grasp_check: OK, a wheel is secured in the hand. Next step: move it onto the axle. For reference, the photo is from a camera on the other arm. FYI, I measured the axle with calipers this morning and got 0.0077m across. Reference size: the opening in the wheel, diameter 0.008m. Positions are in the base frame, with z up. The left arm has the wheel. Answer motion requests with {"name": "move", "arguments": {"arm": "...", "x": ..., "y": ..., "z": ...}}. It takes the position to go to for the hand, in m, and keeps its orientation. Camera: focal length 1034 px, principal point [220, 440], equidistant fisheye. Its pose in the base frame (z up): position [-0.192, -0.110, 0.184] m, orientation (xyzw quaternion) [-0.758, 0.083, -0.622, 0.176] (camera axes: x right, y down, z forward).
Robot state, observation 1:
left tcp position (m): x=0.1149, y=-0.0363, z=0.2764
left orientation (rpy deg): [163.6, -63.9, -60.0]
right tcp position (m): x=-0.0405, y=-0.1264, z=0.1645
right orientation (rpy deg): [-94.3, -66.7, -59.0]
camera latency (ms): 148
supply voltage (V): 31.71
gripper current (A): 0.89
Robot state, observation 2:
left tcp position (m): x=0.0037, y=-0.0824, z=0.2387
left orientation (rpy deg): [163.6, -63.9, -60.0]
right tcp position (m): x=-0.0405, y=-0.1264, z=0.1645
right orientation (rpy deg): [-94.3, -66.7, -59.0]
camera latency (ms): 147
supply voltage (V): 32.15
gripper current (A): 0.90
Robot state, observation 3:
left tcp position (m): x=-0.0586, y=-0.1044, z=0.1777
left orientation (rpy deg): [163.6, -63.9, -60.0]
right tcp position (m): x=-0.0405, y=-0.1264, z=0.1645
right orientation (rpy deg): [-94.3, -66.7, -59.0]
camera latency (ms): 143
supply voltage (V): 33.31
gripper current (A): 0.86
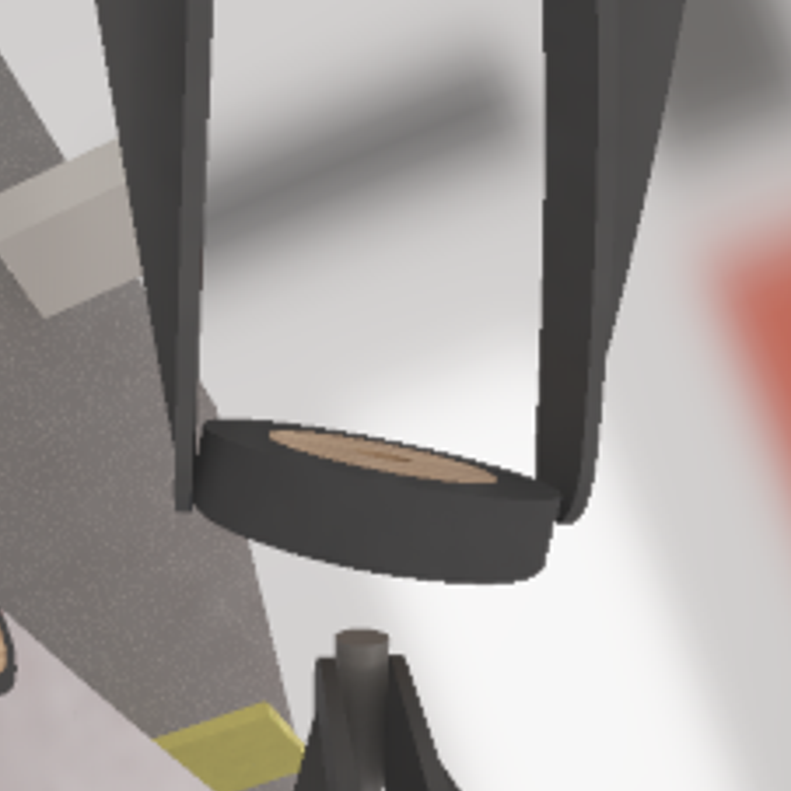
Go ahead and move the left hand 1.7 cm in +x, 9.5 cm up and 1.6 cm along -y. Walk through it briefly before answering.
Now at x=-0.0586, y=-0.1044, z=0.1777
Move by x=0.0170, y=-0.0160, z=0.0950
x: -0.0586 + 0.0170 = -0.0416
y: -0.1044 - 0.0160 = -0.1204
z: 0.1777 + 0.0950 = 0.2727
Answer: {"name": "move", "arguments": {"arm": "left", "x": -0.0416, "y": -0.1204, "z": 0.2727}}
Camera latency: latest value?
143 ms
